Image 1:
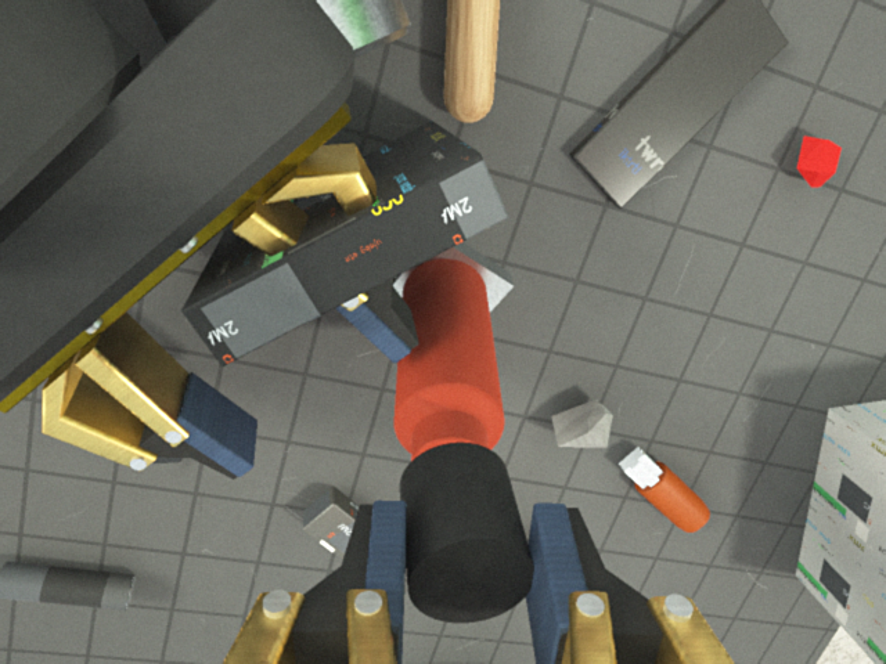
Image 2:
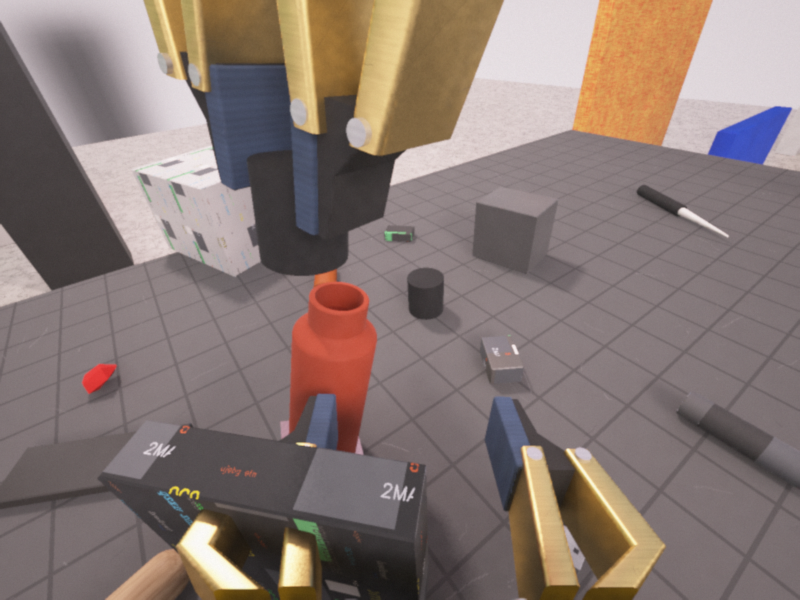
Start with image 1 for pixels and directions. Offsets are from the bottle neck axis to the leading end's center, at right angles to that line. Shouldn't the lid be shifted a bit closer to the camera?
No

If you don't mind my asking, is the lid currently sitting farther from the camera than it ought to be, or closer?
closer

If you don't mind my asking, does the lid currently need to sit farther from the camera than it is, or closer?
farther

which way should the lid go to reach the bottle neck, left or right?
left

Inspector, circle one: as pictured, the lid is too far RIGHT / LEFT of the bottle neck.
Right

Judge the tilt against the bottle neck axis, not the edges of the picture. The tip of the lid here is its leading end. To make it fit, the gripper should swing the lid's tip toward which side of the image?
Right

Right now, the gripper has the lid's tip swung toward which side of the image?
Left

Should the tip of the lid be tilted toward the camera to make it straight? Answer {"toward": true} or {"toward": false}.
{"toward": true}
